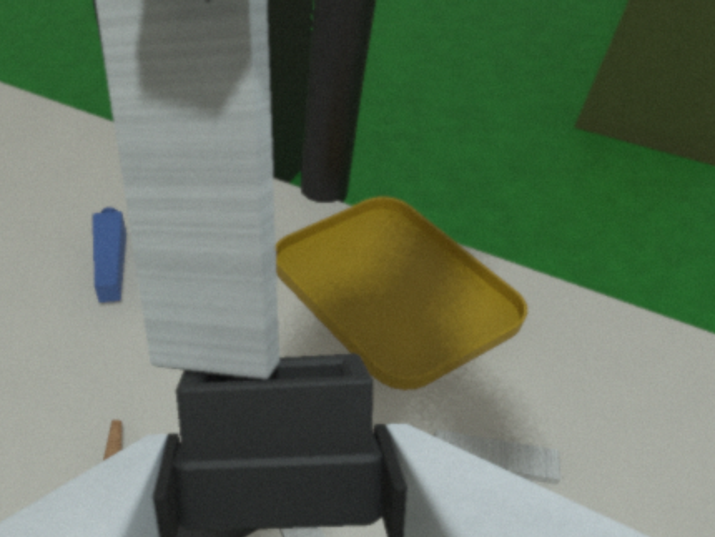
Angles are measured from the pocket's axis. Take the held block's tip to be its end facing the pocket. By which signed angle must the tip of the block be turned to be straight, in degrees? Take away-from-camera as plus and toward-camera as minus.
-10°

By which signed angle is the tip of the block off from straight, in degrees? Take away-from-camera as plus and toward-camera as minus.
+10°

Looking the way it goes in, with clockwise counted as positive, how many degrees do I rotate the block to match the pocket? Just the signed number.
-20

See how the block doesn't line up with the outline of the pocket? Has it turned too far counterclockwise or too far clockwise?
clockwise

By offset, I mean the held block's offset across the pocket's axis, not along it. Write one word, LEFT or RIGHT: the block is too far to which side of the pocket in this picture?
LEFT

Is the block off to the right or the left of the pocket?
It's off to the left.

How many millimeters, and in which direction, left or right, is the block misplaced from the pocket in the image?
9.2 mm, left
